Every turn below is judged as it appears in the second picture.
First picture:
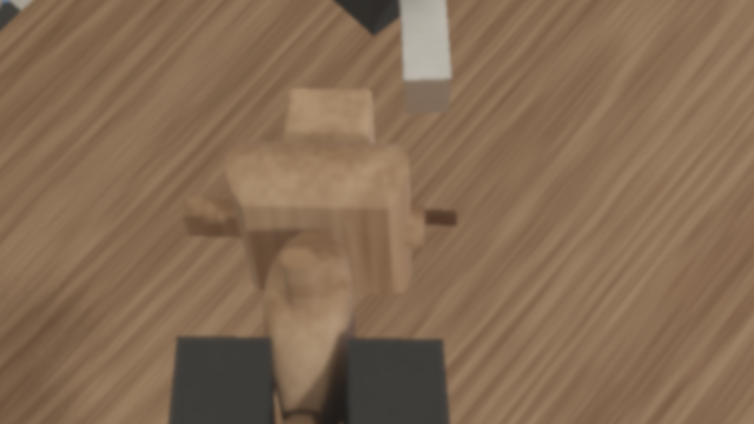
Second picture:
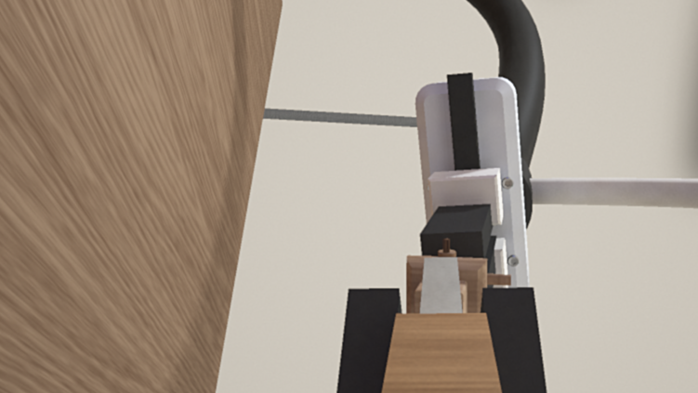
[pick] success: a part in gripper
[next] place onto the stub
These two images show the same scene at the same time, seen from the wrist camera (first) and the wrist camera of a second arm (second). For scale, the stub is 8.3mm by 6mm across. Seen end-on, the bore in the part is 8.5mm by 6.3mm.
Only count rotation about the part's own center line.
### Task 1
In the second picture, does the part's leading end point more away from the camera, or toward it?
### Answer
Toward
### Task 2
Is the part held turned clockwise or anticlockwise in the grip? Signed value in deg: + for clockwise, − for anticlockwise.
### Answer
+5
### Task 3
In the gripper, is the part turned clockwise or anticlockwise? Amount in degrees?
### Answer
Clockwise, 5°
